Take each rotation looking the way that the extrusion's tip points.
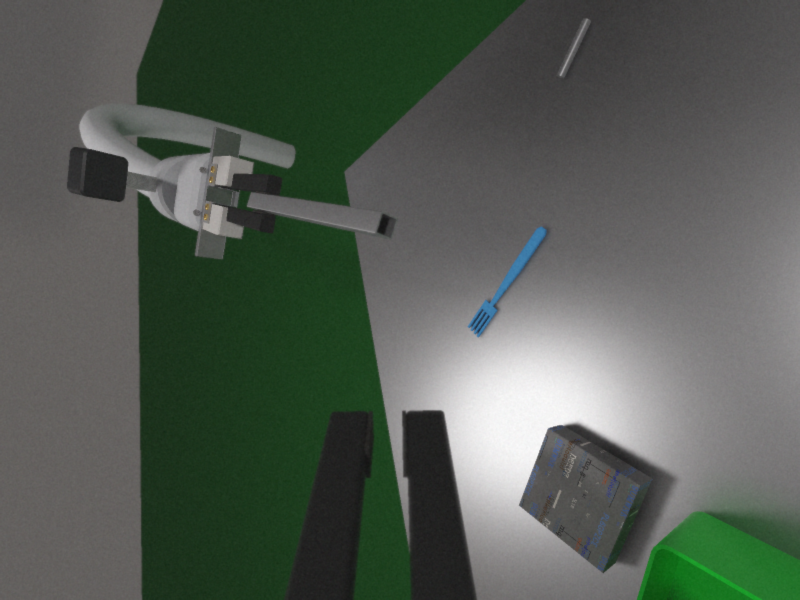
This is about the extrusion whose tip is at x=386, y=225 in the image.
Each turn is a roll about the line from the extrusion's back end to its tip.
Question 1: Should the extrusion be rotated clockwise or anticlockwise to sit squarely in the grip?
Clockwise
